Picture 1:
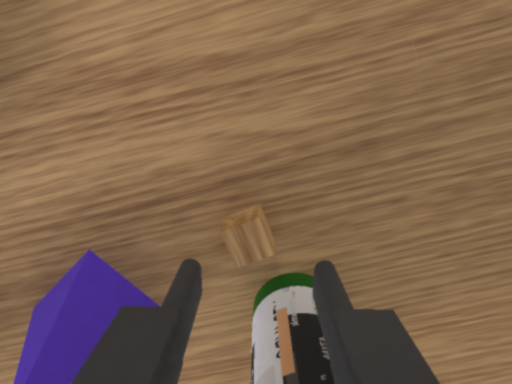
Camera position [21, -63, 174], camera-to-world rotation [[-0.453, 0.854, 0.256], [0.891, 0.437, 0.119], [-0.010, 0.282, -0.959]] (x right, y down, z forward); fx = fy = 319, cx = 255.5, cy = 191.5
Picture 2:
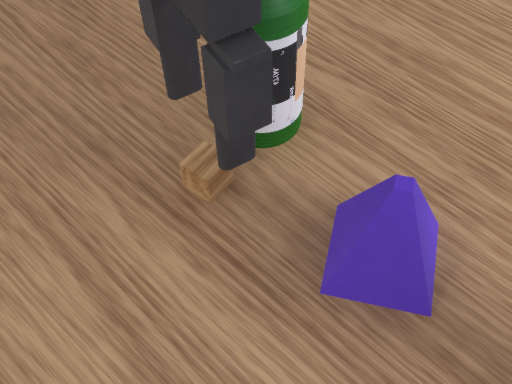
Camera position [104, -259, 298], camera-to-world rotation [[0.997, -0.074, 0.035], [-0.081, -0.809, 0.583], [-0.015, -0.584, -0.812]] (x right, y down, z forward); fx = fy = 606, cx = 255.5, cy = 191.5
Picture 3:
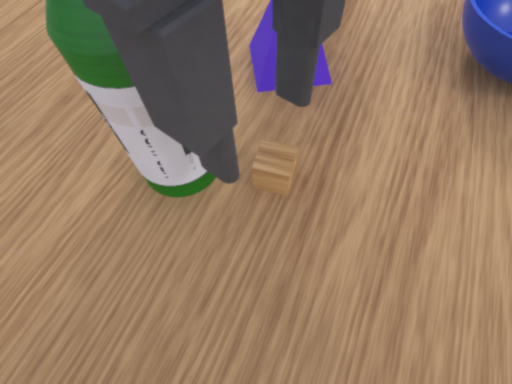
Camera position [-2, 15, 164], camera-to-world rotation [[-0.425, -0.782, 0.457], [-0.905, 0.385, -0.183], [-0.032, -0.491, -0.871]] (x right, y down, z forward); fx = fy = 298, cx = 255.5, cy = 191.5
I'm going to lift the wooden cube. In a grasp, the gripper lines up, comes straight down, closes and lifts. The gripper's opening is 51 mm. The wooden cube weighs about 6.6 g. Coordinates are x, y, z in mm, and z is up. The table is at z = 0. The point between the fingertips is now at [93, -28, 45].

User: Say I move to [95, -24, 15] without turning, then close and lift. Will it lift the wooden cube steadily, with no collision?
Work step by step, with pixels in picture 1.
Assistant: Open fingertips: [215, 254] and [307, 255]
Their height above the table: 15 mm
Way in: clear.
The fingers overlap it by 7 mm from their tips.
Width at the pads: 24 mm
Once gripped, the pads press on it about 10° from head-on.
Weight: about 6.6 g
Center of mass: [248, 234], 7 mm horizontally from the middle of where it's gripped
The pads can hold that.
Answer: Yes.
